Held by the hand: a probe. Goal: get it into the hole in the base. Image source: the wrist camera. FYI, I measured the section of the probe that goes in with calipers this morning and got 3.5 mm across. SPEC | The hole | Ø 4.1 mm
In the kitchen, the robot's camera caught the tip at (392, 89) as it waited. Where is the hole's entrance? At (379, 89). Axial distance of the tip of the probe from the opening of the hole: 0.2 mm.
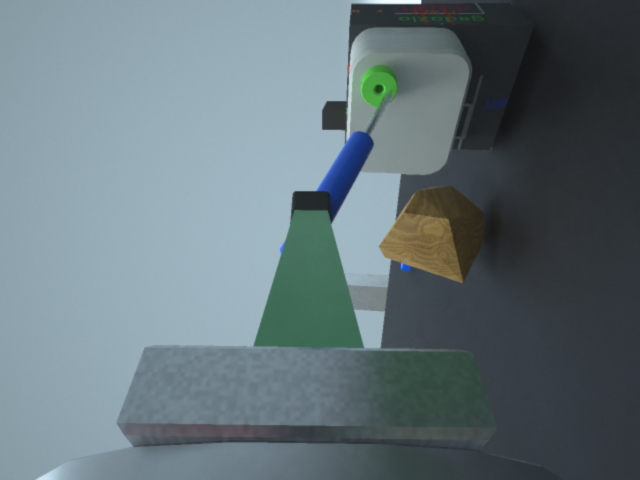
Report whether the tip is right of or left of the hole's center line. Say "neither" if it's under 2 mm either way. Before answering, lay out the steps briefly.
Tip at (392, 89), hole at (379, 89)
Gap along the axis ≈ 0.2 mm
Pushed straight in, it lands at (392, 89)
Its miss has a component of 12.6 px right
Scale that way ≈ 2.25 px/mm
Offset = 12.6 / 2.25 = 5.6 mm
Answer: right

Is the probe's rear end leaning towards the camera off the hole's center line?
no

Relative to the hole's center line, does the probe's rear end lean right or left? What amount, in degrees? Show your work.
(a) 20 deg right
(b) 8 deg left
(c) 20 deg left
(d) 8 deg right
Tip at (392, 89)
50 mm back along its center line: (353, 155)
If it were straight, that would be at (399, 147)
The difference has a component of 46.2 px left
At about 2.72 px/mm, that's 46.2 / 2.72 = 17.0 mm
Its rear end leans asin(17.0 / 50) = 20° that way, so its tip points right
Answer: c
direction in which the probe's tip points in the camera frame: [0.41, -0.72, 0.56]
